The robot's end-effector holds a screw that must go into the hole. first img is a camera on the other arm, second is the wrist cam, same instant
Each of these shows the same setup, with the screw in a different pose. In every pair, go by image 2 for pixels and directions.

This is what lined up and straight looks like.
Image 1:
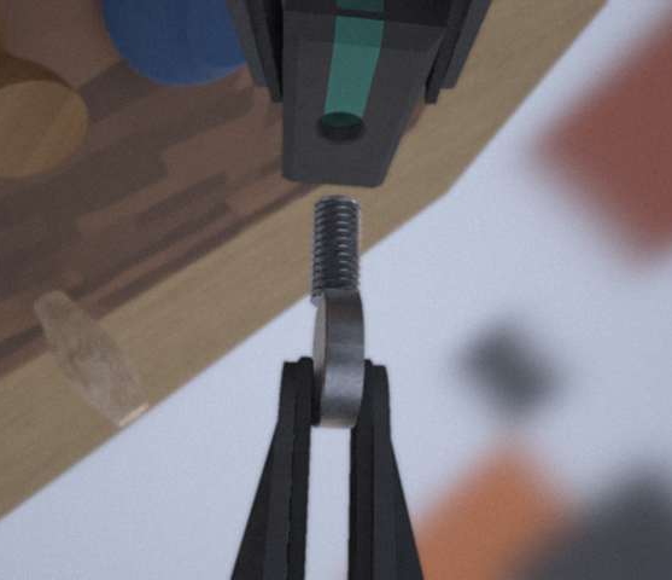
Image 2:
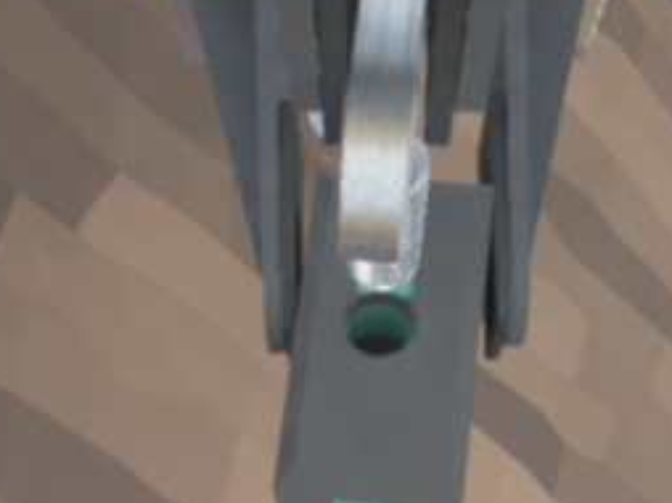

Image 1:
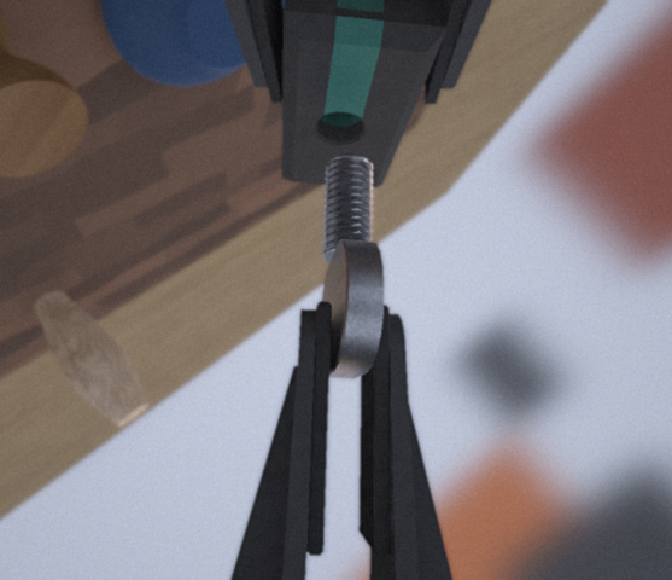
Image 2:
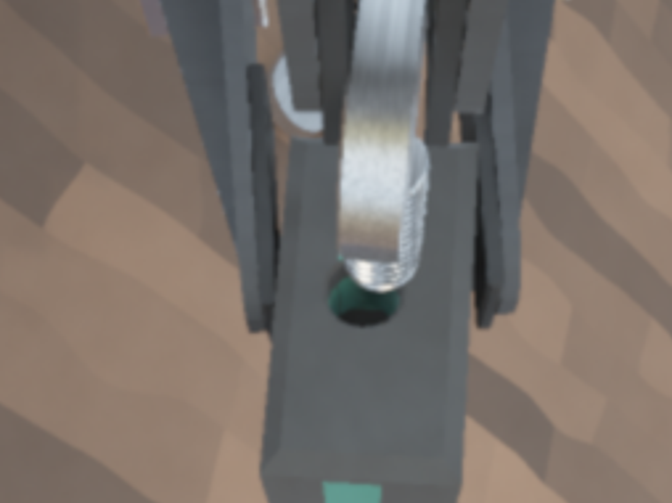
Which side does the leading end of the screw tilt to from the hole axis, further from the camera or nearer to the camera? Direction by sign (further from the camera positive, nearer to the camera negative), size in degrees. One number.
0
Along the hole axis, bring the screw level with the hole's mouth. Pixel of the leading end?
(380, 291)

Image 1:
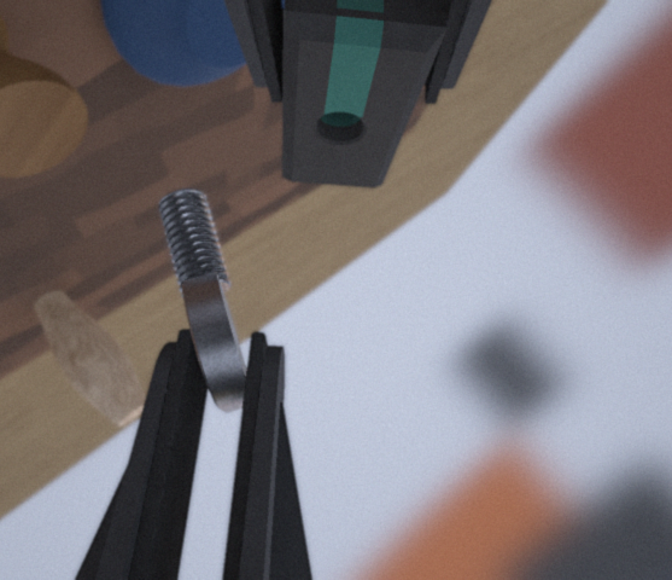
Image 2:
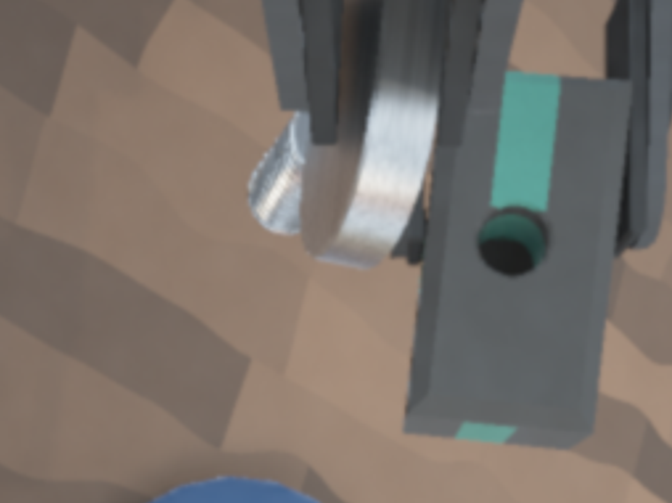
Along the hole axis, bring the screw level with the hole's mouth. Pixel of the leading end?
(293, 242)
